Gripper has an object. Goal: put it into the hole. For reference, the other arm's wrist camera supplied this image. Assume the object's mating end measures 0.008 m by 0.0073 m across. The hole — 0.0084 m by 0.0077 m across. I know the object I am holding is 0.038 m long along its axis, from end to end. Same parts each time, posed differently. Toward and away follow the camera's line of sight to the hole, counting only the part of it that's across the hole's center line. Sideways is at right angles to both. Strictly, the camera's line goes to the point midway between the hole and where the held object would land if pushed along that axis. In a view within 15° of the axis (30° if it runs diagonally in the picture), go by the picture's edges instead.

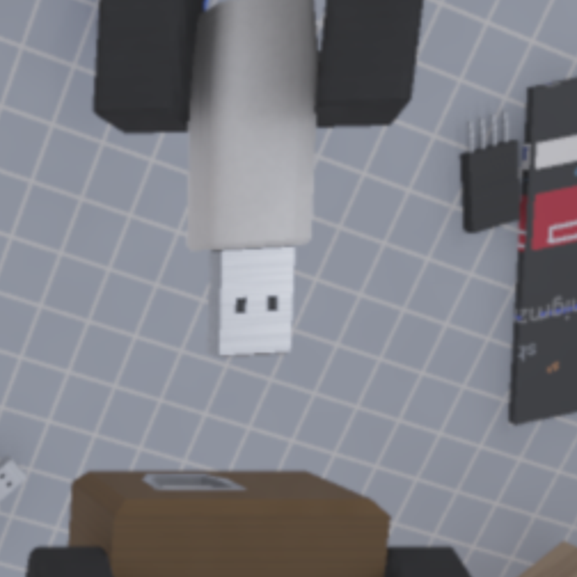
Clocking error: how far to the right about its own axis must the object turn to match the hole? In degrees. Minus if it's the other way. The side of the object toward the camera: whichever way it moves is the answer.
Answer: 0
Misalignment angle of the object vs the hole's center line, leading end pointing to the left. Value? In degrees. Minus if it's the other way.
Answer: -3
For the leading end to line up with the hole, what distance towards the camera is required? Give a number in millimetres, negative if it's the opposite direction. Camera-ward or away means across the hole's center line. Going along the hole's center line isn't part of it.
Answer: 1.9
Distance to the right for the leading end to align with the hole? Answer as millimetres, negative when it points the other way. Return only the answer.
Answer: -4.9
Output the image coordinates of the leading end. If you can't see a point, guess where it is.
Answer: [243, 353]
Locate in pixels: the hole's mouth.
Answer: [188, 481]
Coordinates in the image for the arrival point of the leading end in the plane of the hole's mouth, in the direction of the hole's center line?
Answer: [231, 481]

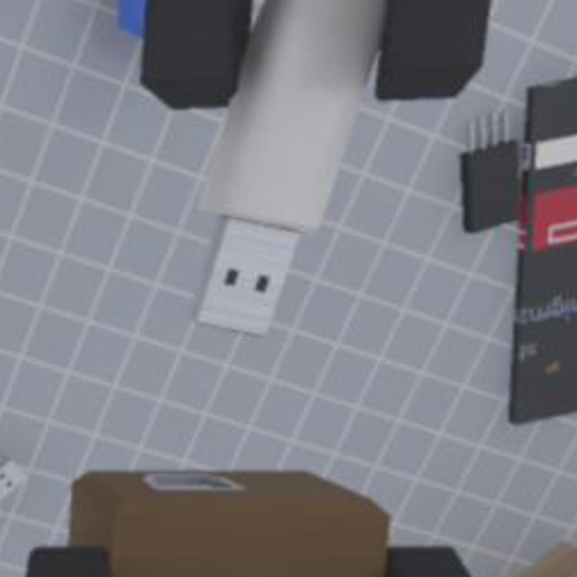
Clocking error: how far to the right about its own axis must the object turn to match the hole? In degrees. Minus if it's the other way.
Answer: 3
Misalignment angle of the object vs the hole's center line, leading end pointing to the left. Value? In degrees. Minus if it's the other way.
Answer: 12
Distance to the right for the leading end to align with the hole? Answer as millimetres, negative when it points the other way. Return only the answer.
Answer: -2.2
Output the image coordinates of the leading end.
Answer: [221, 326]
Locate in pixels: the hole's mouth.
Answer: [188, 481]
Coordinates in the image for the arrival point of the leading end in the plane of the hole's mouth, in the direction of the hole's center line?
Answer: [207, 482]

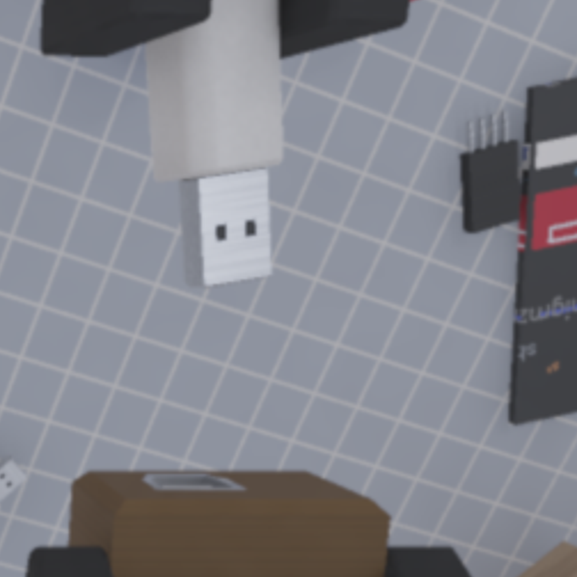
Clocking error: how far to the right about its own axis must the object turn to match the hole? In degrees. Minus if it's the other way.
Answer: -9
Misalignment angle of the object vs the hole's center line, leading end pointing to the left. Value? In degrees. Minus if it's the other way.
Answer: -8
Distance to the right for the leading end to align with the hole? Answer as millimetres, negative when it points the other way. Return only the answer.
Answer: -1.8
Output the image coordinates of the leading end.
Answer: [222, 281]
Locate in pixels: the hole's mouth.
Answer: [188, 481]
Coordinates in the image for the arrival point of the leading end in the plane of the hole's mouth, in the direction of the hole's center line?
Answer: [204, 481]

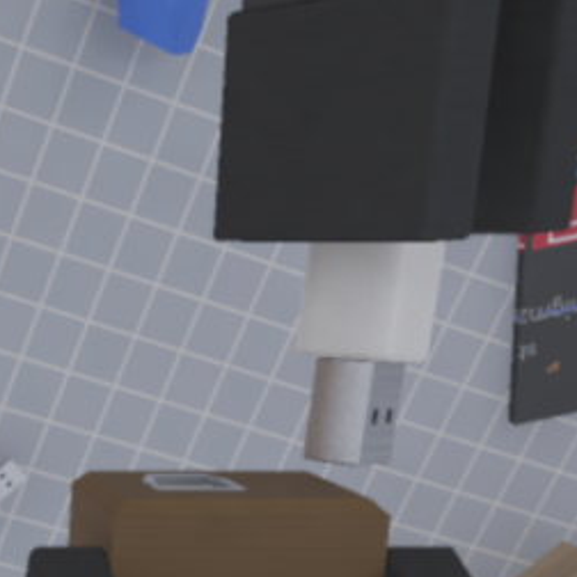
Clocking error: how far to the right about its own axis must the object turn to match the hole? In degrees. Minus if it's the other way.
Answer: -40
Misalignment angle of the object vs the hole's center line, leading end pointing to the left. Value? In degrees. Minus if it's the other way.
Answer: 2
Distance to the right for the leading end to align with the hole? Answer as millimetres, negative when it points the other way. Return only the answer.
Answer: -17.0
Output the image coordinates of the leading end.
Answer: [343, 461]
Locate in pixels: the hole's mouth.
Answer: [188, 481]
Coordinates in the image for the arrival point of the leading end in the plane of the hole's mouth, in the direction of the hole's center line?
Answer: [340, 484]

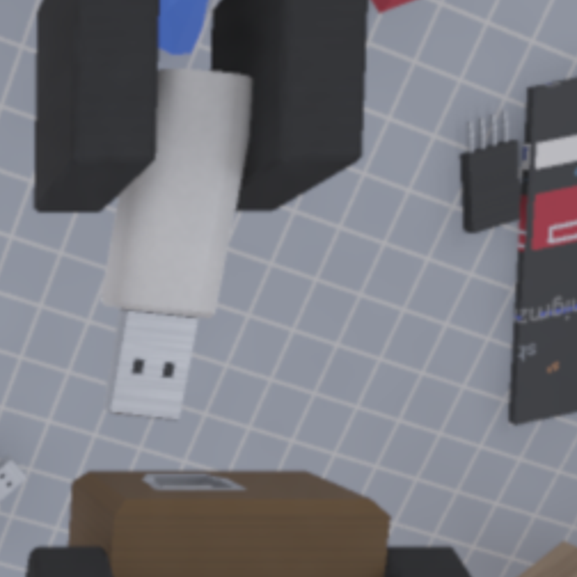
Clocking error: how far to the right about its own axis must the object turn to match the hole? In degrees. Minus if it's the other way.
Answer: 2
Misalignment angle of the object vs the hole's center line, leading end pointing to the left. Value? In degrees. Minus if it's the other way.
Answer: 6
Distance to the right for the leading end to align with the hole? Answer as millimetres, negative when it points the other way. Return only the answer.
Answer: 6.5
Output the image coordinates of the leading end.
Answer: [136, 413]
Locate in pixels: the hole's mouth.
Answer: [188, 481]
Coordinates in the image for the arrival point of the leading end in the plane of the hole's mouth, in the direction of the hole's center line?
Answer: [131, 480]

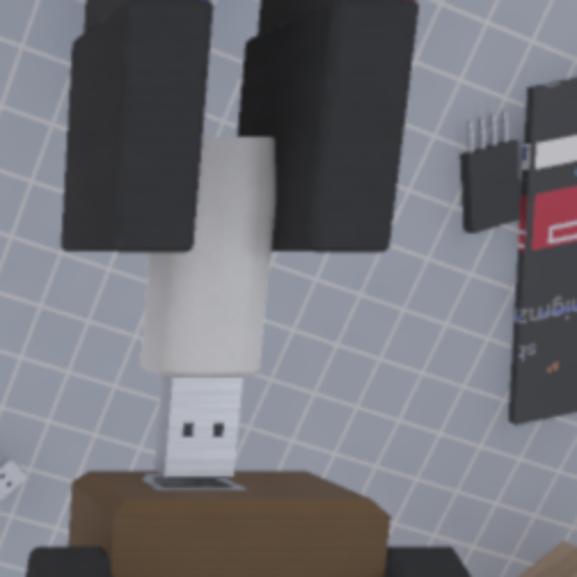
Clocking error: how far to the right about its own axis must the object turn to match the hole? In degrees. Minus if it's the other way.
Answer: 0
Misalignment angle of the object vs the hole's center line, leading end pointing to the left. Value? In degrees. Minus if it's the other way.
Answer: 0
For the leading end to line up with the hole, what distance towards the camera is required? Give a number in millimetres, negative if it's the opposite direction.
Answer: 0.0
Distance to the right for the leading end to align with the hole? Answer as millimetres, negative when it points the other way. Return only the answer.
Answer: 0.0
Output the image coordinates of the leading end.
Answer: [189, 472]
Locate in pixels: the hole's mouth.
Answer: [188, 481]
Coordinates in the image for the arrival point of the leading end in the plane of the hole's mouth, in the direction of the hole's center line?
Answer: [188, 481]
